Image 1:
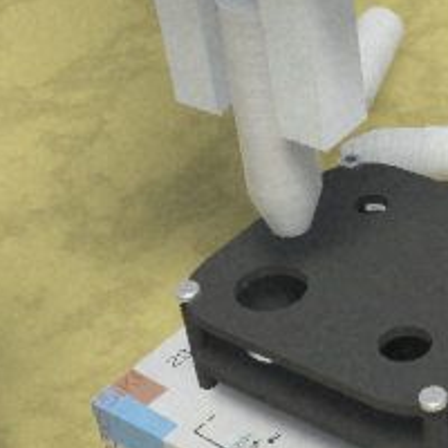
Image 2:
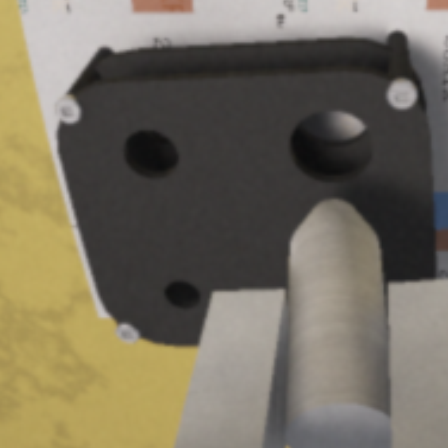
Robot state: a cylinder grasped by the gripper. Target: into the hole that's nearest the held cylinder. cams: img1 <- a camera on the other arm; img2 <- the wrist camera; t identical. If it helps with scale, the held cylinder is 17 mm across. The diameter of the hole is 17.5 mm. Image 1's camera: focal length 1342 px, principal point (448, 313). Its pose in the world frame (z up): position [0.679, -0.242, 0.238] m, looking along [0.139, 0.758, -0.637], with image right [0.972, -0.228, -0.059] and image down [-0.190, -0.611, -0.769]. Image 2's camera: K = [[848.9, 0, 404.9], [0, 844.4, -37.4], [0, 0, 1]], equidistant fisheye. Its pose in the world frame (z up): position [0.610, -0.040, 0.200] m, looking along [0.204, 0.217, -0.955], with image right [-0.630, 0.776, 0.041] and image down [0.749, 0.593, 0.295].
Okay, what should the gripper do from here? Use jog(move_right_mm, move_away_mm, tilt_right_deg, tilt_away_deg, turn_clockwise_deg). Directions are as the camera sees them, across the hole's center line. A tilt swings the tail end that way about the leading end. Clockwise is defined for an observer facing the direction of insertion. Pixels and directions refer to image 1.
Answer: jog(-7.0, -6.8, -1, -4, 0)
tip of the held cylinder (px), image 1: (291, 226)
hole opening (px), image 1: (270, 287)
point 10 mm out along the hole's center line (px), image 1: (264, 253)
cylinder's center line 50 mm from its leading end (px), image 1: (260, 24)
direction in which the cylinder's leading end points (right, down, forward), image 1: [0.06, 0.81, 0.58]
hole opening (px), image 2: (331, 147)
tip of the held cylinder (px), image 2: (333, 217)
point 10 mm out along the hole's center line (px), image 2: (329, 172)
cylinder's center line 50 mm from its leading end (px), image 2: (340, 406)
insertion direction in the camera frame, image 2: [-0.04, -0.30, 0.95]
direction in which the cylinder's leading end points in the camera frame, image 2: [-0.09, -0.35, 0.93]
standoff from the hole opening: 11.5 mm
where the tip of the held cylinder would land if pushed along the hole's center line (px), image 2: (335, 187)
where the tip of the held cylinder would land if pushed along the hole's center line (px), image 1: (297, 265)
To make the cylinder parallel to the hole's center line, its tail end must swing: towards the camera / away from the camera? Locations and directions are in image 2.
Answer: towards
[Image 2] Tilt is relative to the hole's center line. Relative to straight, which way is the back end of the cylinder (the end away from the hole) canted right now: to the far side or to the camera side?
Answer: Far side
